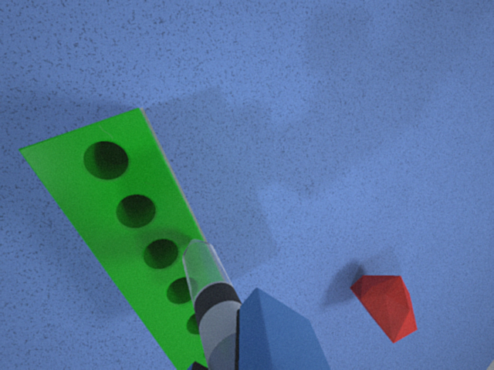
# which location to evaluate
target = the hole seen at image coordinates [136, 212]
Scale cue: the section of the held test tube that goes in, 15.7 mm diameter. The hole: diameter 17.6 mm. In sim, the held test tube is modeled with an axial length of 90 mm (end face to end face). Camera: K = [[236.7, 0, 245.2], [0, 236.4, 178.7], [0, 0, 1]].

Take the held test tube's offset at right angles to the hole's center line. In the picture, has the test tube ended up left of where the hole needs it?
No
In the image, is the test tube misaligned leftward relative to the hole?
No
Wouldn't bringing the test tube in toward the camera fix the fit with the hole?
Yes
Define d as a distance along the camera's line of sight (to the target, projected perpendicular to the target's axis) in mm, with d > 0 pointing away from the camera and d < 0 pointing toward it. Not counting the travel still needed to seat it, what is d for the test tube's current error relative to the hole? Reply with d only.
22
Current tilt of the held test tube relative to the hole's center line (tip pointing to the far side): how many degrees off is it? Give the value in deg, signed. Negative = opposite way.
0
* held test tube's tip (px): (194, 242)
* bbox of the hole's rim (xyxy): [115, 194, 155, 228]
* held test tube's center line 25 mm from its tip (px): (204, 269)
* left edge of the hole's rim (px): (116, 216)
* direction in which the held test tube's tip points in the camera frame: [-0.37, -0.24, 0.90]
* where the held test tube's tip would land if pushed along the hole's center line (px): (192, 239)
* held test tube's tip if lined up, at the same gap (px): (135, 214)
